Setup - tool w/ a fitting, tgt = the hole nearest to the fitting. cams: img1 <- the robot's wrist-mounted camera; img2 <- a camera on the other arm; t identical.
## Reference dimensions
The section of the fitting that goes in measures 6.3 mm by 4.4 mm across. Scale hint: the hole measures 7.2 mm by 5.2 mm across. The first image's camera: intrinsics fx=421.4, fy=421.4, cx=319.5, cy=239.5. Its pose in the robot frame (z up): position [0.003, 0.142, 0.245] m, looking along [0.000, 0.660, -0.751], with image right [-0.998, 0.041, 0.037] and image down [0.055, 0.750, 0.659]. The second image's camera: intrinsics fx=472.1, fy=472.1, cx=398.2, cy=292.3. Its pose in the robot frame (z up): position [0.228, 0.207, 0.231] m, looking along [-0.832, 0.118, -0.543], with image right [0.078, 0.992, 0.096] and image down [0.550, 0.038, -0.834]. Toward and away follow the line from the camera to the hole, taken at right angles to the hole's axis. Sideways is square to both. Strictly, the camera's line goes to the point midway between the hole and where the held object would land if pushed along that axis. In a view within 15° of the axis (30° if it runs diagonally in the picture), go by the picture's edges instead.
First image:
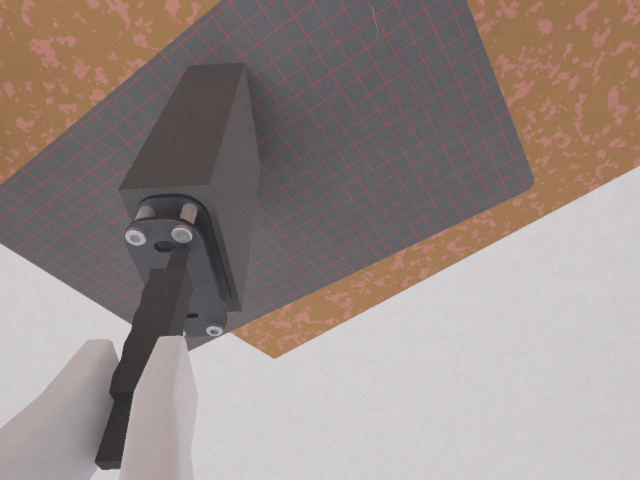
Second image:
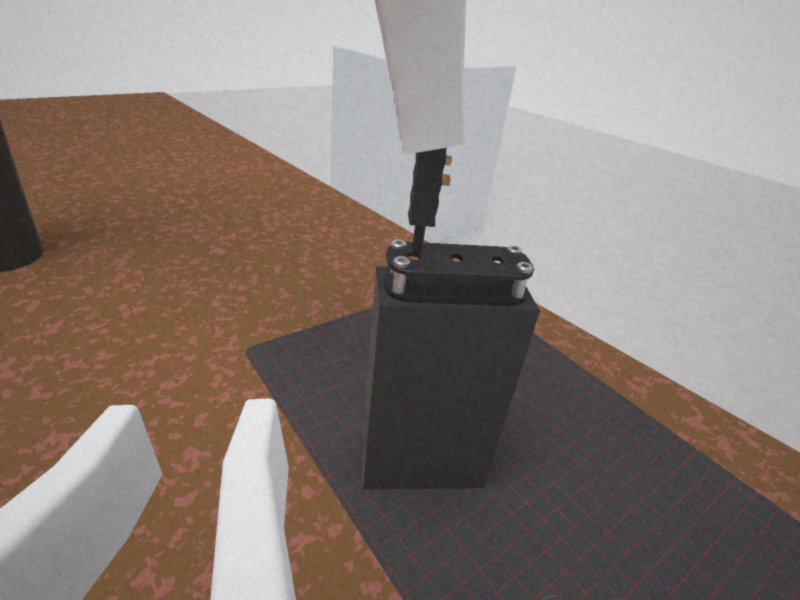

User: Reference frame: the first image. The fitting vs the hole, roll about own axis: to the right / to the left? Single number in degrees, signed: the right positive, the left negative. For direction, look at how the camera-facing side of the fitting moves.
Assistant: +2
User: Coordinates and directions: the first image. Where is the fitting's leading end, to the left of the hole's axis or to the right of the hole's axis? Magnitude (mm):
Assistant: 5 mm right
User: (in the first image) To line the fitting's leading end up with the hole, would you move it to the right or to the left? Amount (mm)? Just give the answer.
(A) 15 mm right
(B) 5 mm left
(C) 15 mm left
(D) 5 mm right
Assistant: B
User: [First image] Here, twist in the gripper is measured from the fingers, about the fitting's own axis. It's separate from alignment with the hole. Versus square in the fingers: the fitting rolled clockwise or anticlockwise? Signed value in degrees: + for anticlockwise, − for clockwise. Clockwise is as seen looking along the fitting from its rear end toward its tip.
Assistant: -1
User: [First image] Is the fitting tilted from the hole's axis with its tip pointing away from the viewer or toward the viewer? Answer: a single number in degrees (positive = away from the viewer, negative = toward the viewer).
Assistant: 0
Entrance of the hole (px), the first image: (164, 246)
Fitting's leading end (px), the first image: (180, 252)
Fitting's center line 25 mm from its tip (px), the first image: (163, 310)
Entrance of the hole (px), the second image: (414, 255)
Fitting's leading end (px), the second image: (417, 247)
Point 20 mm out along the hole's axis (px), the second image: (419, 211)
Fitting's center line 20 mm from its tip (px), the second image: (423, 203)
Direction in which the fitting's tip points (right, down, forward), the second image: [-0.11, 0.84, 0.54]
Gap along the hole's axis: 1 mm
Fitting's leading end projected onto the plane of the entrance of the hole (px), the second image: (416, 250)
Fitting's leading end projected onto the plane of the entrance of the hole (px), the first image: (181, 249)
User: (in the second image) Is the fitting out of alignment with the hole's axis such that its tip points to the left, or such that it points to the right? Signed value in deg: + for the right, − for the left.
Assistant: -1
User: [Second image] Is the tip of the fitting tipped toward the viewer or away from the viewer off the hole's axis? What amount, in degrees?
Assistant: 0°
